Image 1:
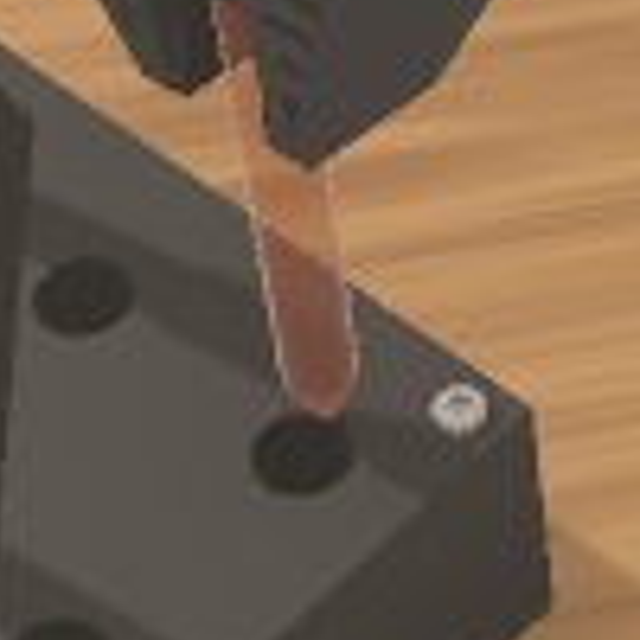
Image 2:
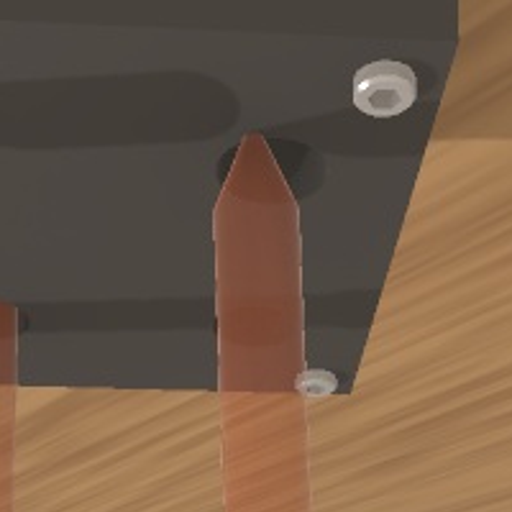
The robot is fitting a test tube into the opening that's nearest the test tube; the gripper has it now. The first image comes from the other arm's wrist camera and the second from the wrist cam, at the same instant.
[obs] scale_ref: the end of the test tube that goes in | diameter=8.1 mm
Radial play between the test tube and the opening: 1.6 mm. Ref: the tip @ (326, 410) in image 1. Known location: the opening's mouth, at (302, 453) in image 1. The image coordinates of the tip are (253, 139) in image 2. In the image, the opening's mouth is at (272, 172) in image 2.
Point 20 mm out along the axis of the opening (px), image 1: (278, 336)
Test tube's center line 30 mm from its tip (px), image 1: (297, 235)
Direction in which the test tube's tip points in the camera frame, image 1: [-0.07, 0.62, 0.78]
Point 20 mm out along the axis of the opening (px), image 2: (271, 365)
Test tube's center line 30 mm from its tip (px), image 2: (265, 446)
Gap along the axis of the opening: 0 mm
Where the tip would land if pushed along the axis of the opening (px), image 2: (253, 137)
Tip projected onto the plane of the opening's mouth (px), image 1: (326, 411)
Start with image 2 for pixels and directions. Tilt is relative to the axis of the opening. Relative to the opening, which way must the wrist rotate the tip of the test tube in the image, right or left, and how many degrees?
Right, 2 degrees
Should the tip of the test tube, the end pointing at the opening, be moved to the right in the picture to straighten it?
Yes
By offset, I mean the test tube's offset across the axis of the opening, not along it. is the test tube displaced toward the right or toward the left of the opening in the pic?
toward the left
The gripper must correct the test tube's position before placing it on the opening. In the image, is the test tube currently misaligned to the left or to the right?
To the left
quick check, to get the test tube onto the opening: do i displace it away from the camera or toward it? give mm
away from the camera, 6 mm
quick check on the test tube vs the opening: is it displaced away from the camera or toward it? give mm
toward the camera, 6 mm
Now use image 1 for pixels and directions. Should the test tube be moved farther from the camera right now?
No
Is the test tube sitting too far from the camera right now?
Yes
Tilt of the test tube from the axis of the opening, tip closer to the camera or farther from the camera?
Farther
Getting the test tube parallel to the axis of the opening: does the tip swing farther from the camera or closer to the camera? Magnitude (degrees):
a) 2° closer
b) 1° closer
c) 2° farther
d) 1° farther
a
